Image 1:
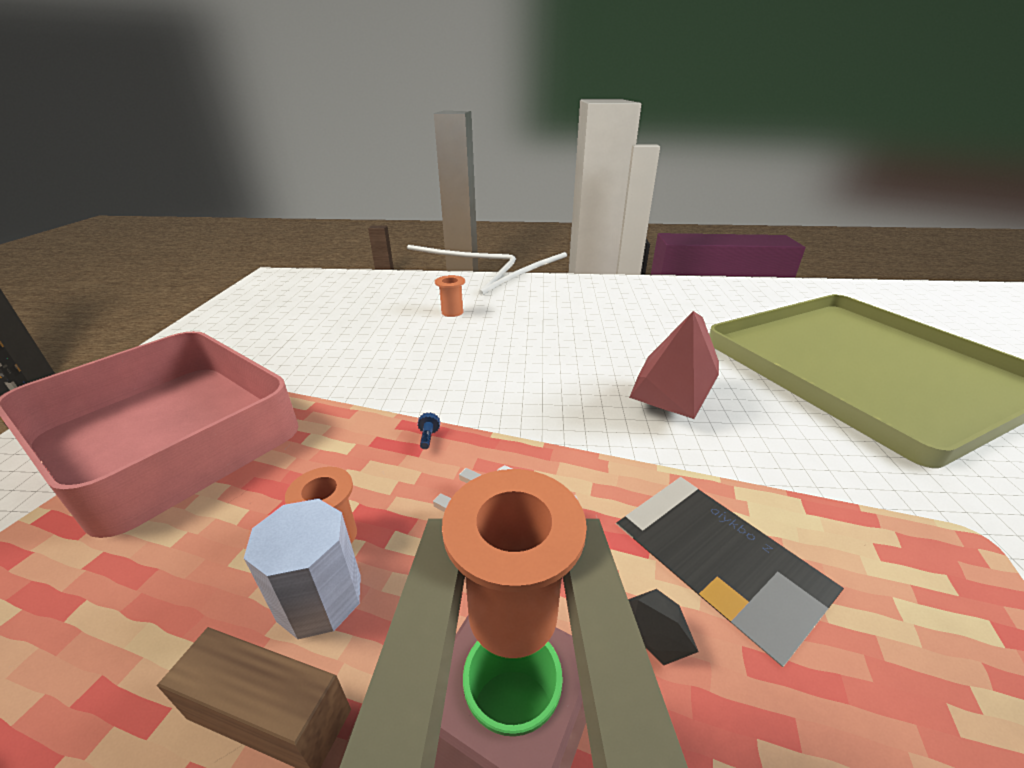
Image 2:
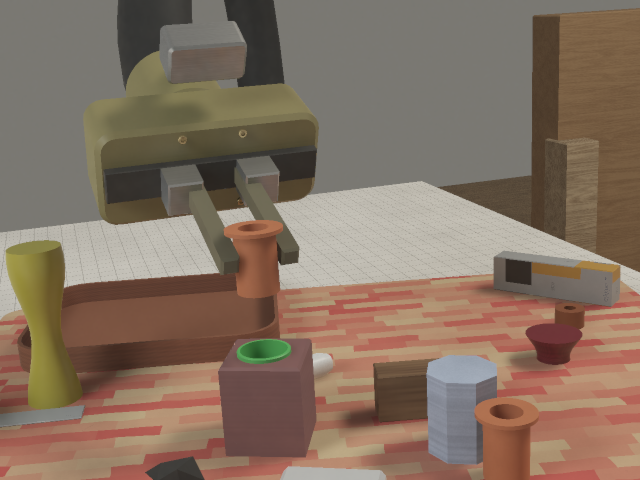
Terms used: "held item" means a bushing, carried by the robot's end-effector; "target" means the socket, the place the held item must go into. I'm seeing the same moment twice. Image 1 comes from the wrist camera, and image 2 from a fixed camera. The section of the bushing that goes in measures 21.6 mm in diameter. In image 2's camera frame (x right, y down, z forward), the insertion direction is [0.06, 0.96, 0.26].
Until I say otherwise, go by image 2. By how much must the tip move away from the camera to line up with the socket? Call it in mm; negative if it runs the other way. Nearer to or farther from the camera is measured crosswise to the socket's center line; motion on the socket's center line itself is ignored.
0
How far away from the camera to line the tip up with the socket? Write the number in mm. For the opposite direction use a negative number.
0
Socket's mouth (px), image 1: [512, 673]
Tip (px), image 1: [513, 611]
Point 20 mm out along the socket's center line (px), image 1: [512, 635]
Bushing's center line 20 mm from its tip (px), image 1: [513, 559]
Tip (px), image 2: [258, 291]
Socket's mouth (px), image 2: [263, 349]
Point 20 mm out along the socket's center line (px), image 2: [260, 312]
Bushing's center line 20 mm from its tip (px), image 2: [255, 252]
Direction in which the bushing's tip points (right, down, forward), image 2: [0.06, 0.96, 0.26]
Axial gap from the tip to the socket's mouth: 31 mm
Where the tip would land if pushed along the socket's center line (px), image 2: [263, 349]
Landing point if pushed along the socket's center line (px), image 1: [513, 674]
